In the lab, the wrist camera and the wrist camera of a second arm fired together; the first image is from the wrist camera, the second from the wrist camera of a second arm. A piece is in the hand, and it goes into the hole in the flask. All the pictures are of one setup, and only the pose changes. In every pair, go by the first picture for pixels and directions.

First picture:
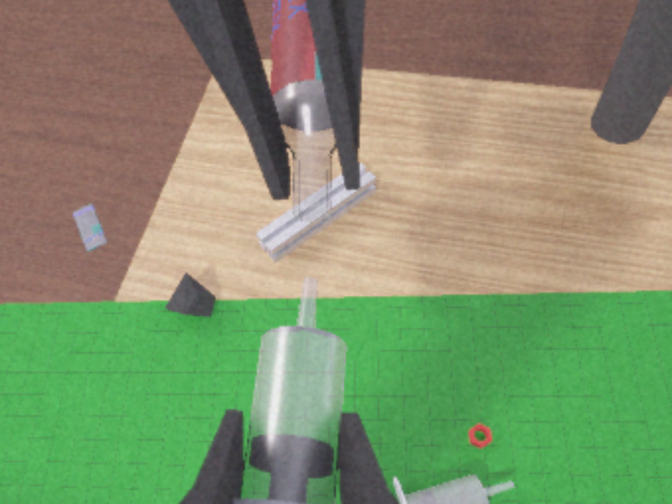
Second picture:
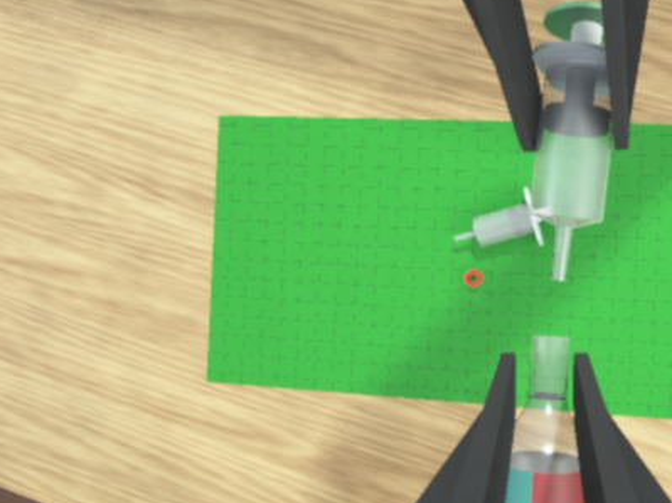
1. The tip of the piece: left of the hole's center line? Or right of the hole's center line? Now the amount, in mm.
0.4 mm left

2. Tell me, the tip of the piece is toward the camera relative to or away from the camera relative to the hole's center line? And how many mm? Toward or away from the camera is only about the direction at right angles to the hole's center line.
6.4 mm away

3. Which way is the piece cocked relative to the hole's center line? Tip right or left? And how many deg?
5° right
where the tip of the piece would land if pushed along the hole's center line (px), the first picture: (310, 224)
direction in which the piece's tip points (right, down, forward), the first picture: [0.12, -0.89, 0.44]

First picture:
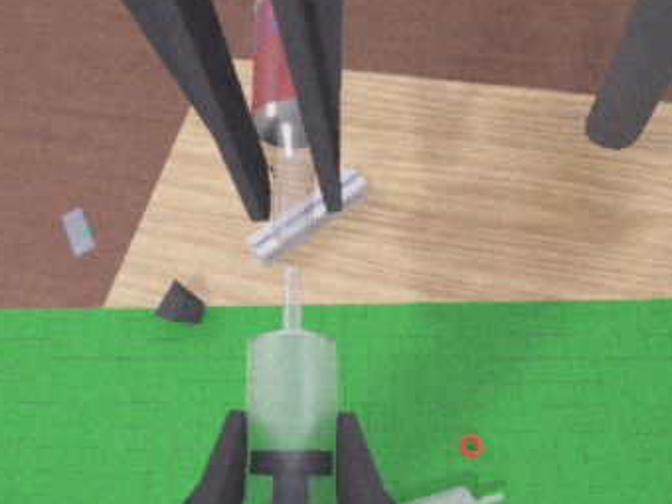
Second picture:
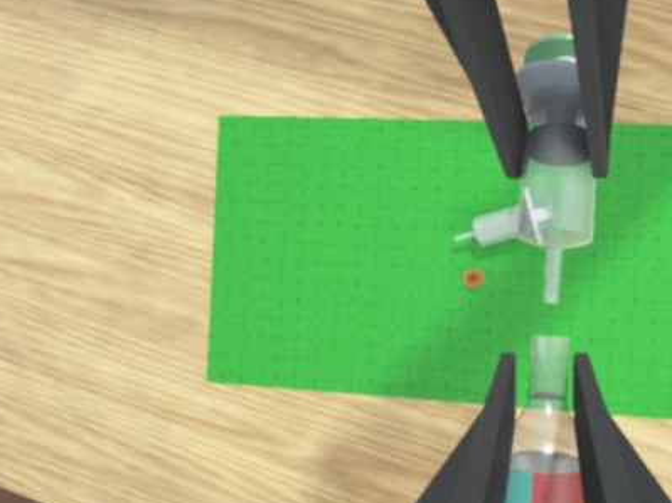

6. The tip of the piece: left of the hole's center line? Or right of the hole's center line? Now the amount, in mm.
0.0 mm

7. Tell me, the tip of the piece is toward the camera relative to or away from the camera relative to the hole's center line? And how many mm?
2.1 mm toward

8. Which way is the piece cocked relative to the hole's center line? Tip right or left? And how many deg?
0°
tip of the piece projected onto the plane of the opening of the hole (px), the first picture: (292, 234)
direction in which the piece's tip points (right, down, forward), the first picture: [0.01, -0.97, 0.23]

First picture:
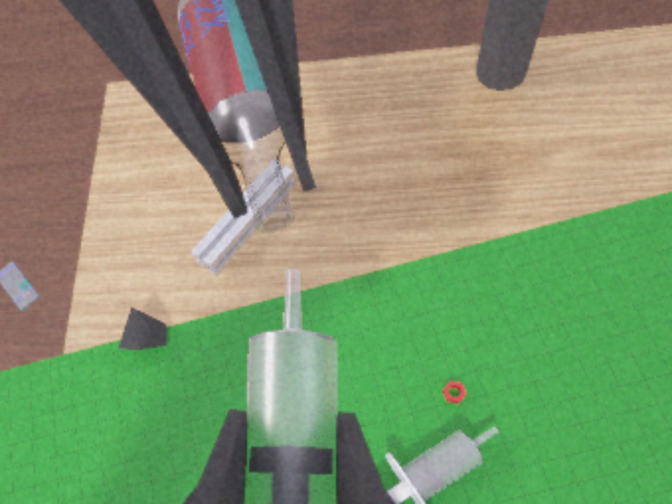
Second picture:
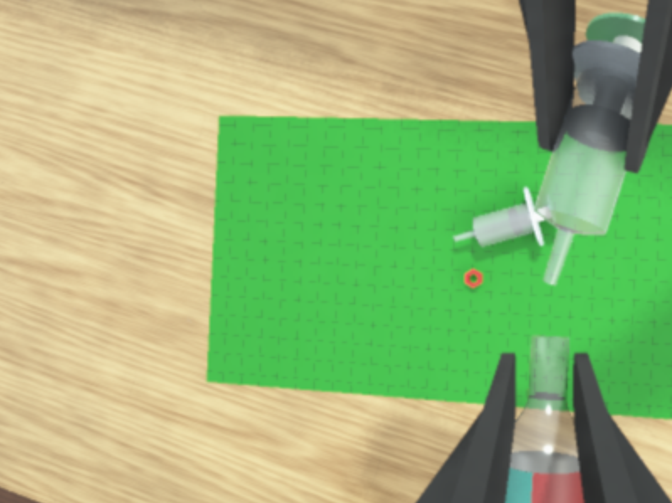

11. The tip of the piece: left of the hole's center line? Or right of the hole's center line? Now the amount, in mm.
1.2 mm right

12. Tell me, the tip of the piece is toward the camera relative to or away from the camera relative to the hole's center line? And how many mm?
1.4 mm toward

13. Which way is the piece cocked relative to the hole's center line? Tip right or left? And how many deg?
15° right
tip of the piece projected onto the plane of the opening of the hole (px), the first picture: (279, 220)
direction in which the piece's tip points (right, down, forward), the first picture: [0.02, -0.96, 0.29]

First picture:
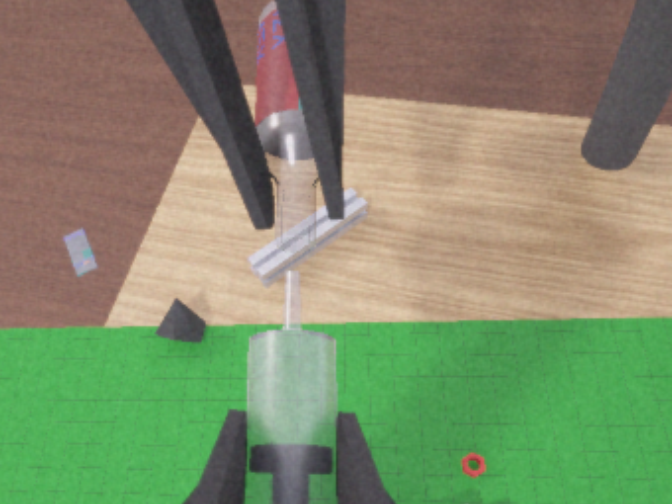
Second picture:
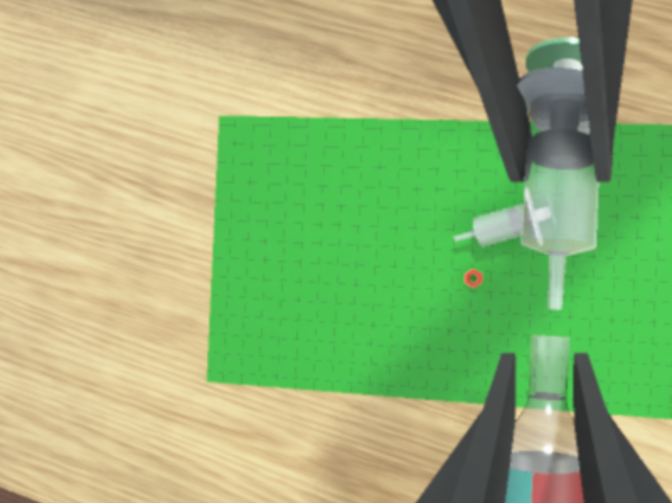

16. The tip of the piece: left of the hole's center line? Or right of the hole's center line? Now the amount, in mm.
0.8 mm left

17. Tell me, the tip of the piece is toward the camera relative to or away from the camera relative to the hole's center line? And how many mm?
0.8 mm away

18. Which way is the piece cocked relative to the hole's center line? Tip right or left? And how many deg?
0°
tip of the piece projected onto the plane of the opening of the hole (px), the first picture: (293, 246)
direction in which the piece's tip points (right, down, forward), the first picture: [0.02, -0.95, 0.32]

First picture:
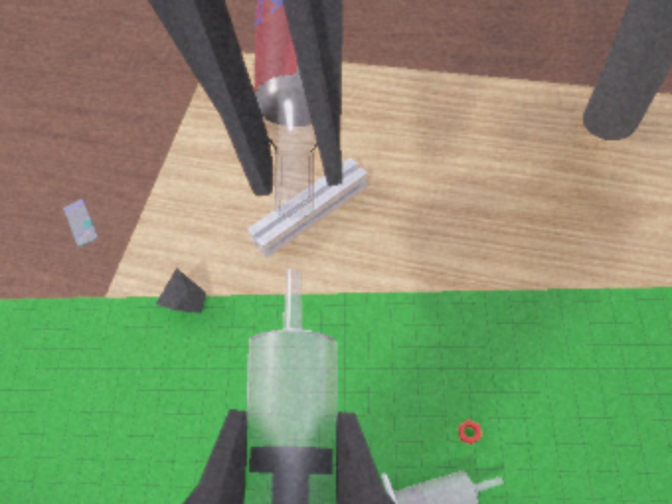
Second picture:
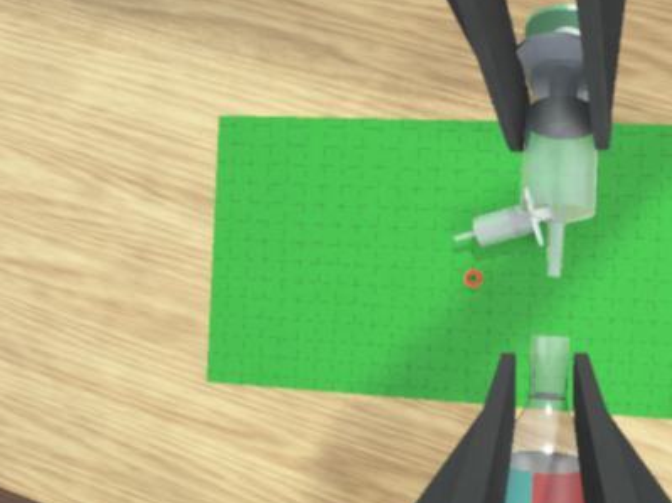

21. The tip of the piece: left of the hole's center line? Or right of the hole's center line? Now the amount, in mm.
0.0 mm

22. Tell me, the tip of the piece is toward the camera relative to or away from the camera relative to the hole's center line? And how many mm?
0.0 mm

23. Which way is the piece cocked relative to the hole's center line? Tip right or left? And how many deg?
0°
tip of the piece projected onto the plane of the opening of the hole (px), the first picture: (294, 210)
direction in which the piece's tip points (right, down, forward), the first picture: [0.02, -0.96, 0.29]

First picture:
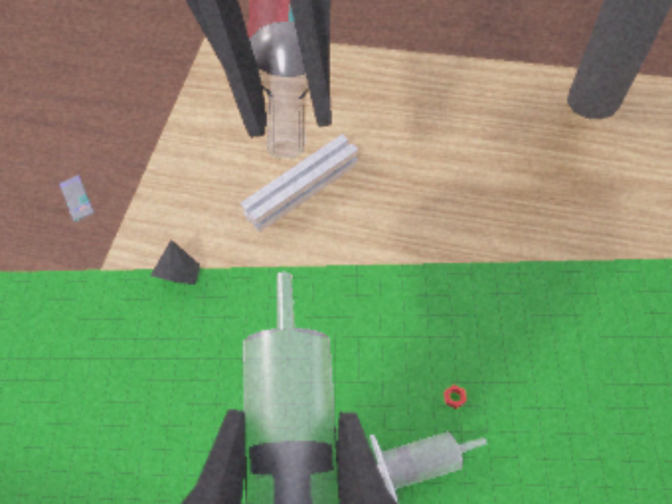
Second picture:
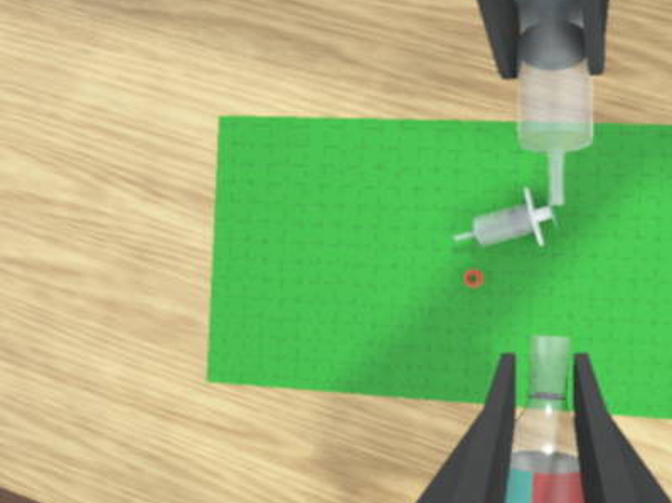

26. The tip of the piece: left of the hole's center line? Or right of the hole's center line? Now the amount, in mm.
0.0 mm

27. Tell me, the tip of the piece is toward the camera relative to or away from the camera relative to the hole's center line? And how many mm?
1.3 mm toward

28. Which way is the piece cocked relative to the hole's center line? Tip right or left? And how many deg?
3° left
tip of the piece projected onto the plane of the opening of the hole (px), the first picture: (286, 148)
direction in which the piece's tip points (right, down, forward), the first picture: [-0.03, -0.93, 0.36]
